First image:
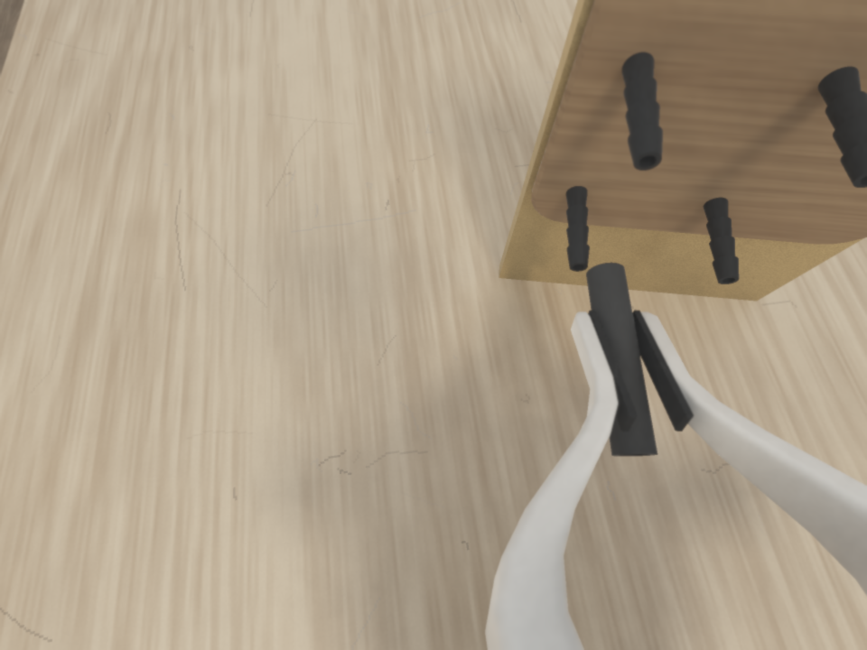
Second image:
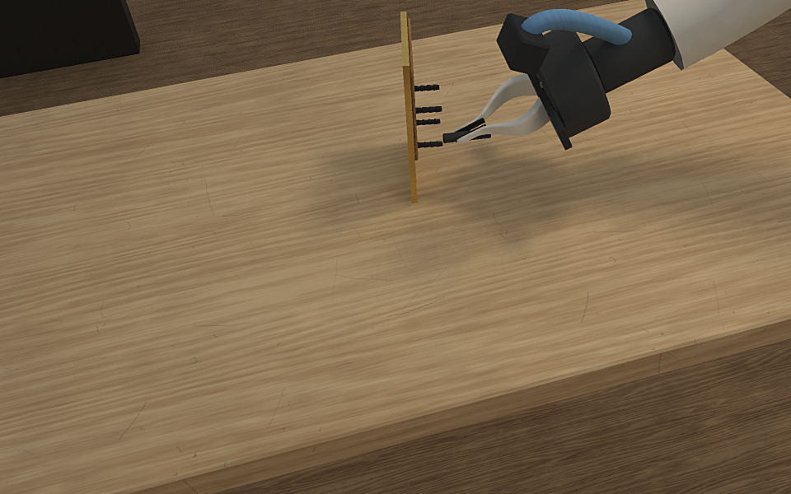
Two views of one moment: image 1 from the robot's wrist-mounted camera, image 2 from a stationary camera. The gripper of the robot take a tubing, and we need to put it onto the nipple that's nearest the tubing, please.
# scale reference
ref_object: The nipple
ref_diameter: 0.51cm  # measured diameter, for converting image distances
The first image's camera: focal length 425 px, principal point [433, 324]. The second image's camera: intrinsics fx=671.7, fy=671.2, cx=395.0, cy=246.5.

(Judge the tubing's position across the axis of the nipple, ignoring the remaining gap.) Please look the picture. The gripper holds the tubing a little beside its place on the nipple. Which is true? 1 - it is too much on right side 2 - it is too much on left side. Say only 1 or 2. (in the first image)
1

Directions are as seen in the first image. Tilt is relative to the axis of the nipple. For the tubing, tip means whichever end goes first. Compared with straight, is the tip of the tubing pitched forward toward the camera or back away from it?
The tip is pitched forward toward the camera.

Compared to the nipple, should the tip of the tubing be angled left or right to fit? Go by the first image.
Right.
